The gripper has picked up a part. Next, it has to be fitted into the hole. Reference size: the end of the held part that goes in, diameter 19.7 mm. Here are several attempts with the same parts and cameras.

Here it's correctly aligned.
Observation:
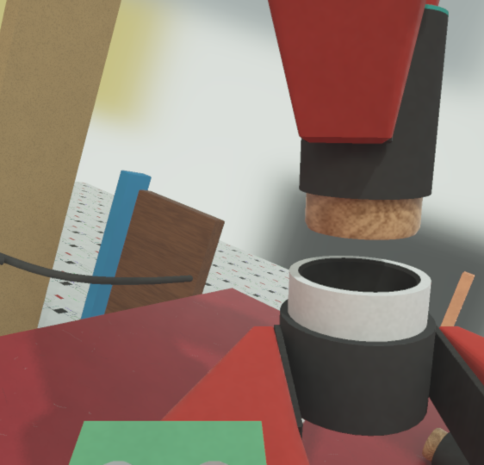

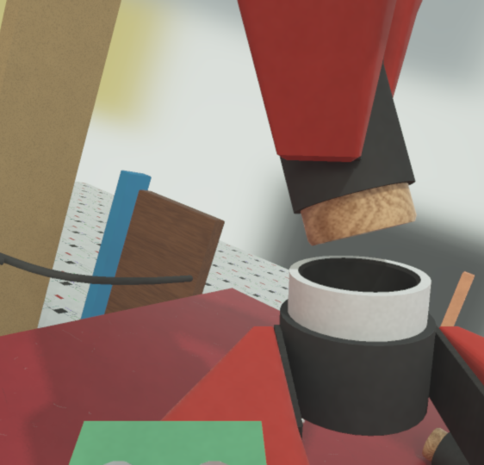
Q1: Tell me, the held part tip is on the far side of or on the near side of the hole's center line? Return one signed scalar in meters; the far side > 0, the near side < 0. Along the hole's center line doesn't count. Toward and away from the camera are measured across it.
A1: +0.0023
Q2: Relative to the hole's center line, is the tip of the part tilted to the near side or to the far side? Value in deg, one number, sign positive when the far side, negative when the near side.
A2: -13
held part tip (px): x=362, y=233
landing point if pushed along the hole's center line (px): x=359, y=269

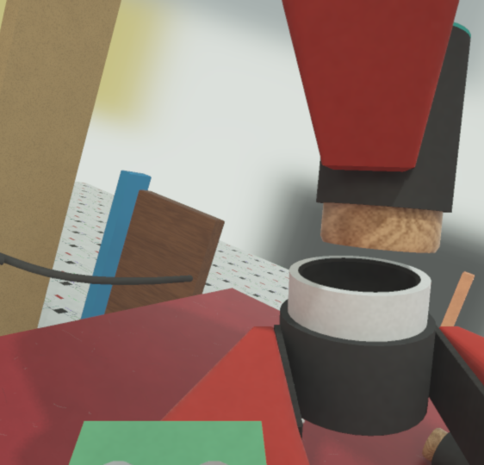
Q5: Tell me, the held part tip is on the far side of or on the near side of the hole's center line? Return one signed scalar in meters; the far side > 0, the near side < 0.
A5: -0.0023
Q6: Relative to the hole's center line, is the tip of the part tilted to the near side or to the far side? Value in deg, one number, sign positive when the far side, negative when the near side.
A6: -10
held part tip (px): x=377, y=246
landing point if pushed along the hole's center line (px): x=375, y=278

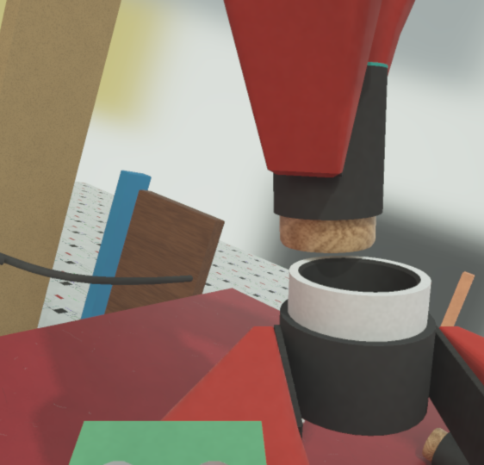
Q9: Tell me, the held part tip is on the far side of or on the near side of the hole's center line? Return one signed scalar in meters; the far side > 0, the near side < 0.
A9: +0.0143
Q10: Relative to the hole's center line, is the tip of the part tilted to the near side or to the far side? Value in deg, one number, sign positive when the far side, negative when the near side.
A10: 0
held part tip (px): x=326, y=242
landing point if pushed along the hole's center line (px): x=325, y=251

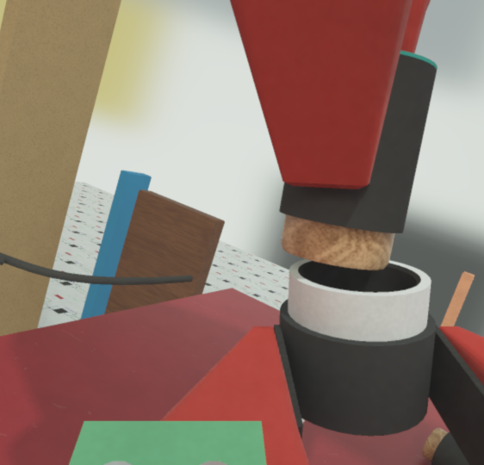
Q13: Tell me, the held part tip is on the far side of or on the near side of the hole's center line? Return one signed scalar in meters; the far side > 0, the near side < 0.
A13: +0.0008
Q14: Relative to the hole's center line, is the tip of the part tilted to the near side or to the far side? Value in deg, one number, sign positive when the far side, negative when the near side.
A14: -6
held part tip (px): x=332, y=256
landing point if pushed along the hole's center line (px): x=331, y=269

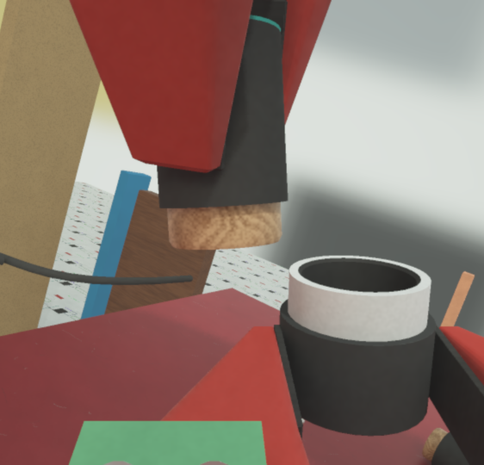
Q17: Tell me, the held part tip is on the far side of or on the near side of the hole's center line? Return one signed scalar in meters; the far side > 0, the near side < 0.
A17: -0.0061
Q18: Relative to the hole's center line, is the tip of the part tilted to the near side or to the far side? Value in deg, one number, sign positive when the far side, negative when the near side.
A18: -6
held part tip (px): x=225, y=242
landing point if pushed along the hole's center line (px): x=225, y=276

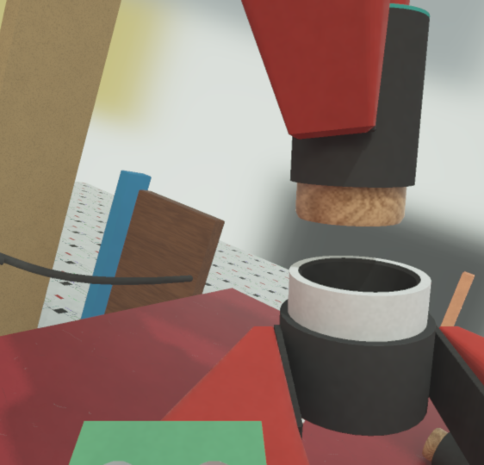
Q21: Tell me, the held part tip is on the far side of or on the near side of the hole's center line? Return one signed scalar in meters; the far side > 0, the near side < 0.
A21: +0.0043
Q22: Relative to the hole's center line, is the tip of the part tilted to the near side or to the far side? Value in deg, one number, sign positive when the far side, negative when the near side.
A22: -2
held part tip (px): x=348, y=218
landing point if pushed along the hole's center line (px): x=345, y=265

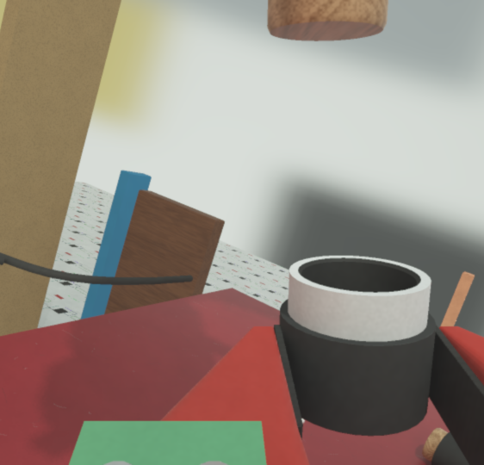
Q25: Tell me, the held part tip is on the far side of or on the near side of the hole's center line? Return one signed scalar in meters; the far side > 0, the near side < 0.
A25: +0.0005
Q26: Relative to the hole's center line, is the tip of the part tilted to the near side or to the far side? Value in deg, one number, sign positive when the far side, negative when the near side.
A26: 0
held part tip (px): x=325, y=32
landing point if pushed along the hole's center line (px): x=314, y=269
